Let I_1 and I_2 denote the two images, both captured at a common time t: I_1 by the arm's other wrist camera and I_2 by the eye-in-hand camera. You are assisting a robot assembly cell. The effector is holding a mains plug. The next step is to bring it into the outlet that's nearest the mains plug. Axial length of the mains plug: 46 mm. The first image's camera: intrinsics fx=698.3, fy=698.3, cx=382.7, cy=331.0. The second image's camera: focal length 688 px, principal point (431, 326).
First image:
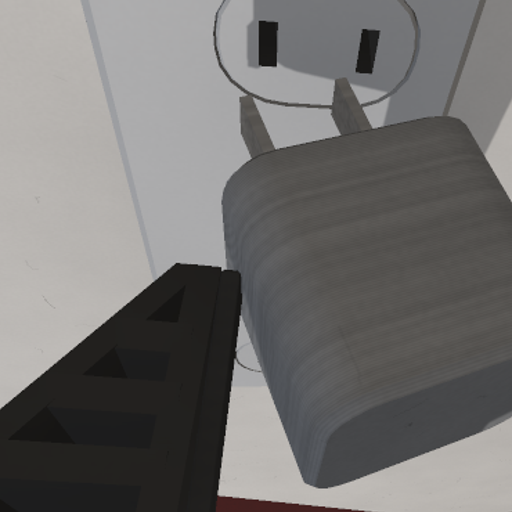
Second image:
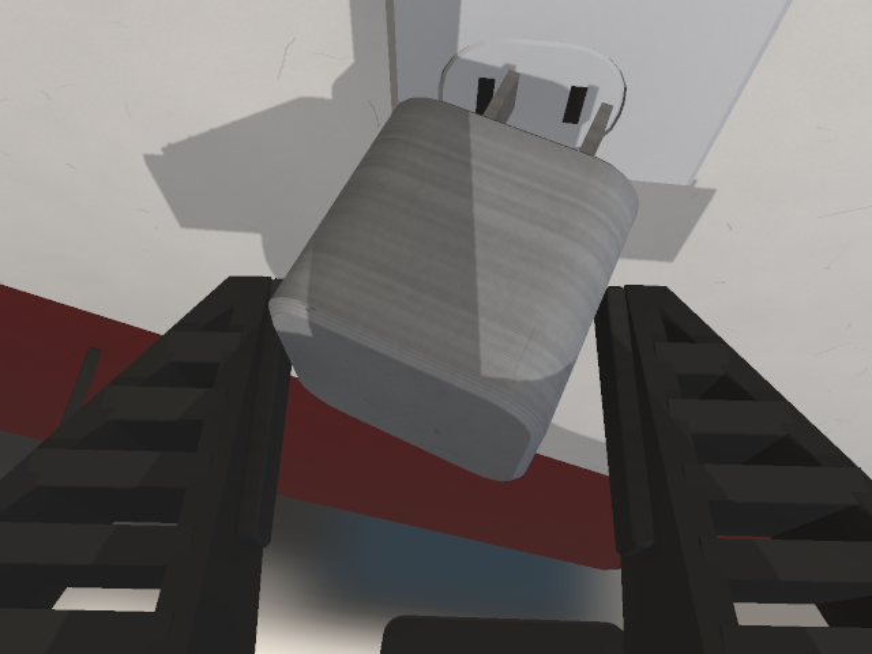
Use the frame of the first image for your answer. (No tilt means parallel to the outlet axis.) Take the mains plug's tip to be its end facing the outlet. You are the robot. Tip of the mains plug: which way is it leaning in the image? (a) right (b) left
b
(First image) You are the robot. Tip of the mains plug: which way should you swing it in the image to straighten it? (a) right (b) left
a
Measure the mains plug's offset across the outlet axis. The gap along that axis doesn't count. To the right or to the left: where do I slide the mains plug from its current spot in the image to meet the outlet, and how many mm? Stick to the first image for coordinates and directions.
To the right, 3.6 mm
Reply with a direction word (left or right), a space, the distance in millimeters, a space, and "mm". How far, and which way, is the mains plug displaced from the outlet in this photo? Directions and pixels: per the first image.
left 3.6 mm
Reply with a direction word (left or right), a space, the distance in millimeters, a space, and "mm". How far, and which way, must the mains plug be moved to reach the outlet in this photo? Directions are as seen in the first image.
right 3.6 mm
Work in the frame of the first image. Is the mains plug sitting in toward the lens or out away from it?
out
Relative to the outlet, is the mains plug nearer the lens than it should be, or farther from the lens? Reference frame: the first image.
Farther
